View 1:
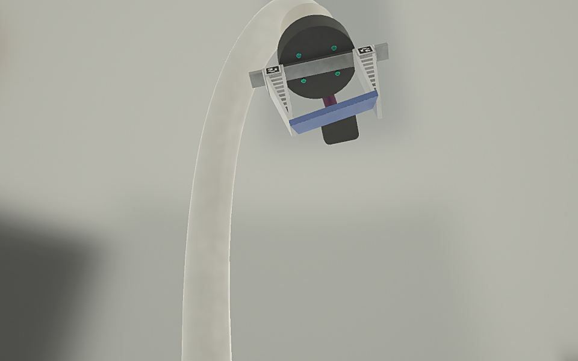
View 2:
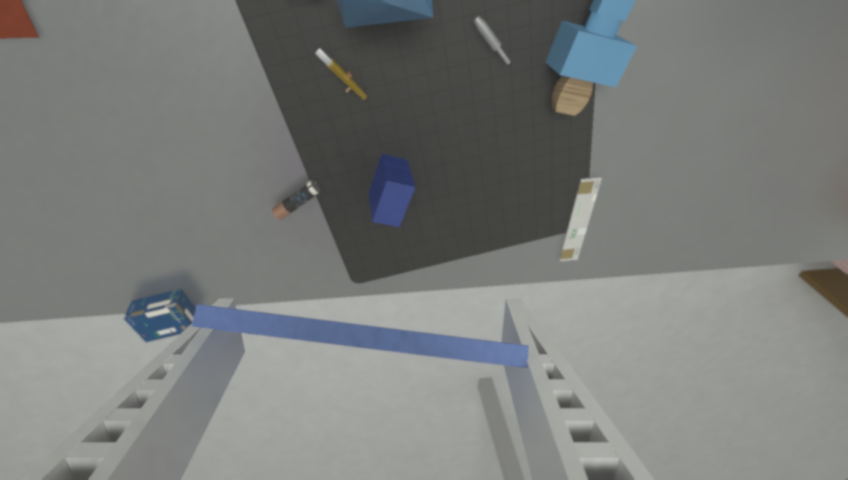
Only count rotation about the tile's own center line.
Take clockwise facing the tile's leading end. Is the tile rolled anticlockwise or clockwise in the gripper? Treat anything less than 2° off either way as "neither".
Anticlockwise
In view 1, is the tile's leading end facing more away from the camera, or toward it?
Toward
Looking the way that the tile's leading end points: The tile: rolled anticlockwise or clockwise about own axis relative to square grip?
Clockwise
